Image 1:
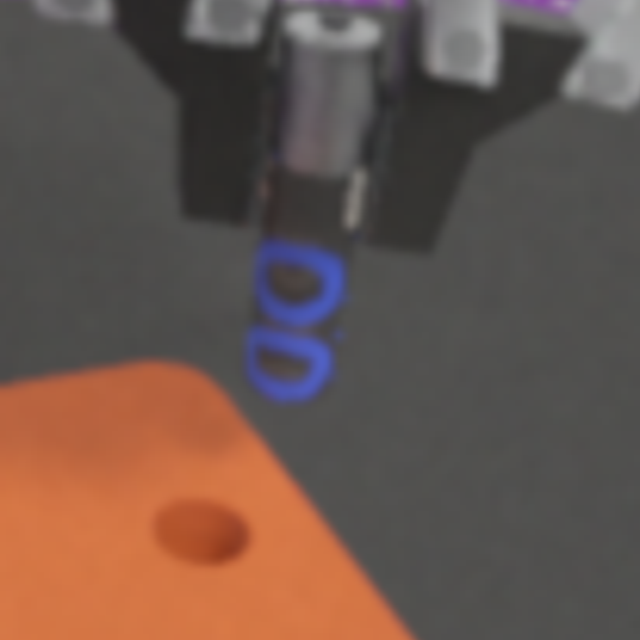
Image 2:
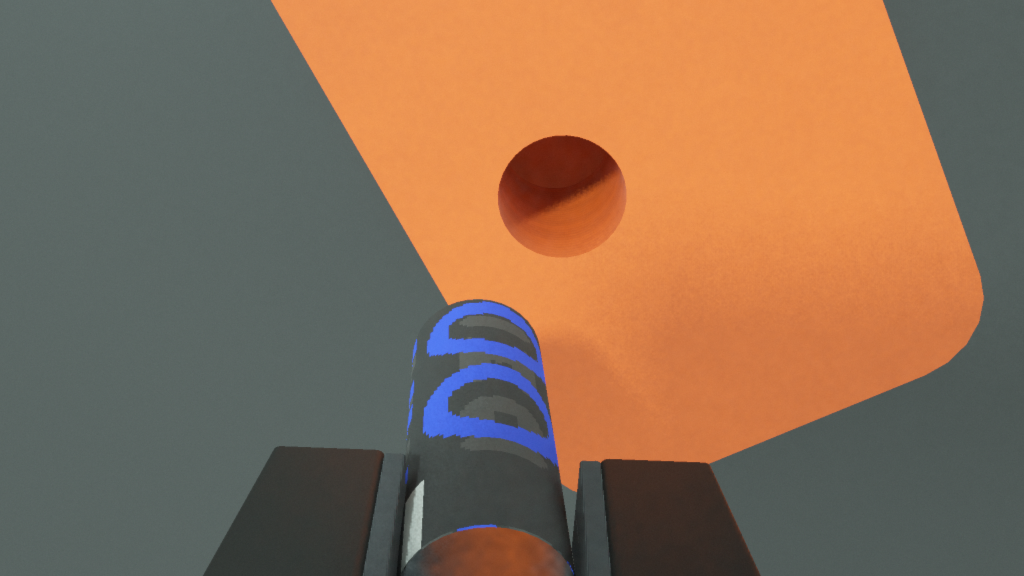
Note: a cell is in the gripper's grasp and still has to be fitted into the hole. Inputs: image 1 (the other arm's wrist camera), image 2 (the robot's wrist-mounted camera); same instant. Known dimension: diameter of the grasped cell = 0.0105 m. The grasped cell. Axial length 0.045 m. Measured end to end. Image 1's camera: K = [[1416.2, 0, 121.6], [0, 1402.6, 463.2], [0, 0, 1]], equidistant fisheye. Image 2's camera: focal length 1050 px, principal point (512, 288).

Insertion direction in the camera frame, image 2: [0.01, -0.40, 0.92]
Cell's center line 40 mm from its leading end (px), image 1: (329, 63)

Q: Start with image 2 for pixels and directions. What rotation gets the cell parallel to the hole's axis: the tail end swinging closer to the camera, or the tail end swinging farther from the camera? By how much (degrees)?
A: Closer, 1°
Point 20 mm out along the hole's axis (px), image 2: (571, 280)

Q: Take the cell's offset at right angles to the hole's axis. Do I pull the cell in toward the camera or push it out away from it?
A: Pull it in toward the camera, 7.1 mm.

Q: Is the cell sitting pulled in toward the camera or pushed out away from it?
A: Pushed out away from the camera, 7.1 mm.
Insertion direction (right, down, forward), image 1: [-0.10, 0.77, 0.63]
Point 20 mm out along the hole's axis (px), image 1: (225, 399)
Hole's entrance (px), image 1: (201, 531)
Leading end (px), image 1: (288, 380)

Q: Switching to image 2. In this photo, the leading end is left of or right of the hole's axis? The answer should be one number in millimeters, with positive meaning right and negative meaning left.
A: -7.7

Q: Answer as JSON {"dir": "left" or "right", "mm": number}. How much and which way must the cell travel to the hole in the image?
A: {"dir": "right", "mm": 7.7}
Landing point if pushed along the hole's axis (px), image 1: (263, 500)
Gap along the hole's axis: 18.7 mm
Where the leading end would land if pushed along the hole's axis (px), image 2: (483, 267)
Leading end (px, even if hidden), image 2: (476, 354)

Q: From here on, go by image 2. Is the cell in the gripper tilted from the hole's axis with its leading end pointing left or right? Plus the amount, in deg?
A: Left, 3°

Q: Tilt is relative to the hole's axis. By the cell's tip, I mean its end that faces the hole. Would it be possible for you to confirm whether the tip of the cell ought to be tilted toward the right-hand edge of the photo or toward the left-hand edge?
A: It ought to be tilted toward the right-hand edge.
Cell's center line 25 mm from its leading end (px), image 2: (484, 549)
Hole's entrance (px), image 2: (562, 197)

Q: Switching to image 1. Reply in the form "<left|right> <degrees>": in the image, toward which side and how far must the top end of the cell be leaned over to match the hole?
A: right 3
